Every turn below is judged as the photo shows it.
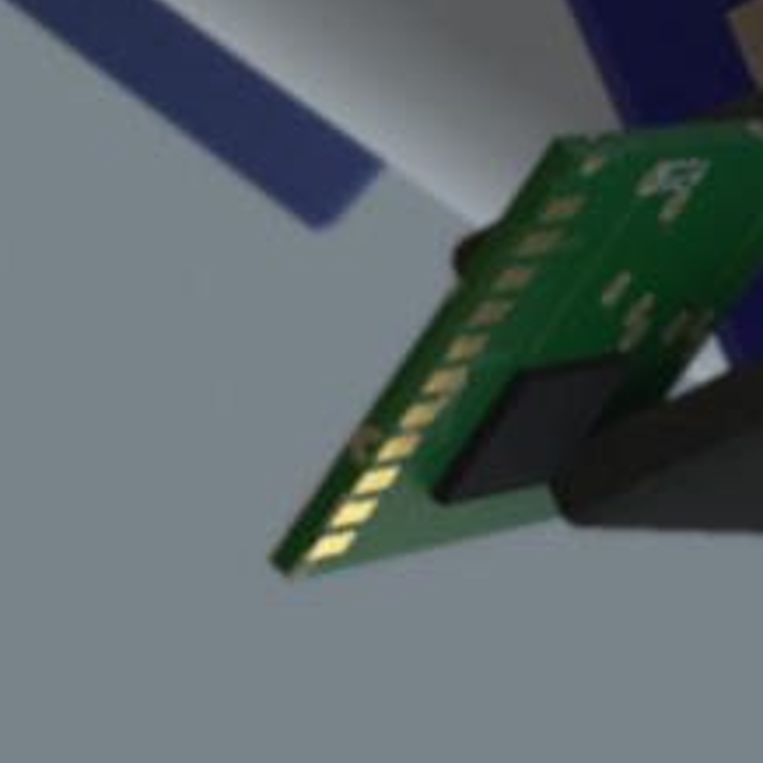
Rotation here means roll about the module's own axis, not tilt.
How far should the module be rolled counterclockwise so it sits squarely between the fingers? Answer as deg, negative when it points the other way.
-27.8
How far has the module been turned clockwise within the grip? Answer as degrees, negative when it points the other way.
-27.8
